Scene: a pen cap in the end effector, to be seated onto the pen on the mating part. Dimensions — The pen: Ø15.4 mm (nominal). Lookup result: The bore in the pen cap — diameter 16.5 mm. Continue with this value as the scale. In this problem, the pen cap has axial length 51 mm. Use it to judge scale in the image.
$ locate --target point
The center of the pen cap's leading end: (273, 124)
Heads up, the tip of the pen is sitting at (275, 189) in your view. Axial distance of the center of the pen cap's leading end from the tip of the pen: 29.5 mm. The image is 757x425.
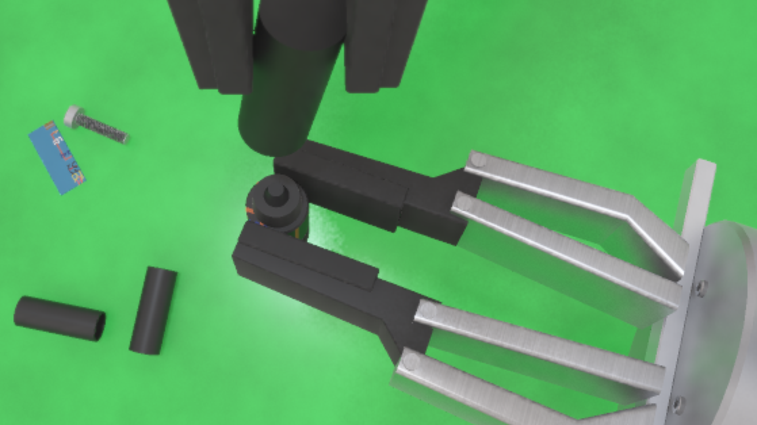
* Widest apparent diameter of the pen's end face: 16 px
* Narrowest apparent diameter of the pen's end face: 15 px
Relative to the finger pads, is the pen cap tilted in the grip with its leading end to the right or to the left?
Left
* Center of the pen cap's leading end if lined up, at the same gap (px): (272, 146)
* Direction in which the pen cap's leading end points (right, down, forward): [-0.16, 0.40, 0.90]
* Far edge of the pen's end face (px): (275, 181)
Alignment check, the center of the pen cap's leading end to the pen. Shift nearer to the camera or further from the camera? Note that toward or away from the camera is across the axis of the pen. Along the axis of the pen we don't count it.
Nearer
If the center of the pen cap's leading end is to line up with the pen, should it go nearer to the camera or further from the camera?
Nearer
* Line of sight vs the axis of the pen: 22 degrees
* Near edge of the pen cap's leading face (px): (276, 157)
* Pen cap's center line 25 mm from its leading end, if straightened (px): (269, 76)
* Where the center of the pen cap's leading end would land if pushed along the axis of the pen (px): (277, 169)
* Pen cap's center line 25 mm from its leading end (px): (287, 76)
